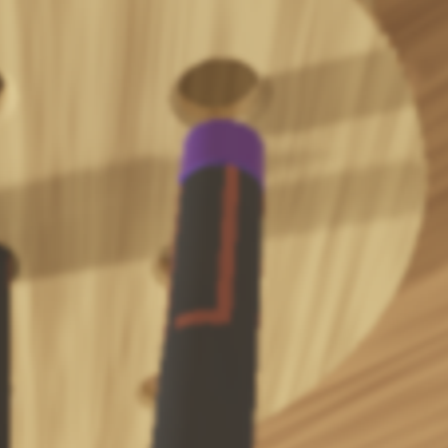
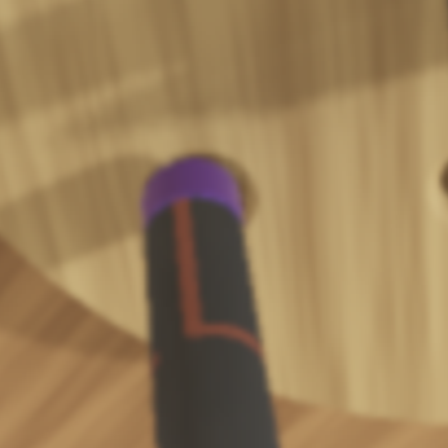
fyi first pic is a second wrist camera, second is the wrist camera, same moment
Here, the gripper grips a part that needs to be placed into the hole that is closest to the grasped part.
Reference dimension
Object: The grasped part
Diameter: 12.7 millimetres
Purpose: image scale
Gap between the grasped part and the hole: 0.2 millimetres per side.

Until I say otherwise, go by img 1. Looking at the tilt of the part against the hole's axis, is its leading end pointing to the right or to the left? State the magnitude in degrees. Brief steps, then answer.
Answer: Leading end at (224, 146)
30 mm back along its center line: (214, 296)
If it were straight, that would be at (252, 299)
The difference has a component of 36.9 px to the left
At about 7.47 px/mm, that's 36.9 / 7.47 = 4.9 mm
Its rear end leans asin(4.9 / 30) = 9° that way, so its leading end points to the right
Final answer: 9° right
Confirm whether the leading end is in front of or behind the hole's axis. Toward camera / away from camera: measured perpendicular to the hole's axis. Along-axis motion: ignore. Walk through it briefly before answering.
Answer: Img 1: leading end at (224, 146), hole at (221, 96)
Img 2: leading end at (189, 196), hole at (199, 198)
Let g be the gap along the axis, d the offset away from img 1's camera, and s the offset to the right in img 1
s ≈ -1.1 mm
In img 1 it looks 7.5 mm out along the axis: 0.65 g + 0.76 d = 7.5
In img 2 it looks -0.1 mm out along the axis: 0.54 g - 0.71 d + 0.45 s = -0.1
Solving: g = 6.5 mm, d = 4.4 mm
Final answer: Behind
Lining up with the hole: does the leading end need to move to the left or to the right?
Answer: Right
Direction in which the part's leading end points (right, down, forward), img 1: [0.17, -0.80, 0.57]
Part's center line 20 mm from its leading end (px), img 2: (198, 279)
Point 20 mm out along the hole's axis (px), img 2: (182, 281)
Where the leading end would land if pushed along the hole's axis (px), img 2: (195, 171)
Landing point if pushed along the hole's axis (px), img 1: (218, 118)
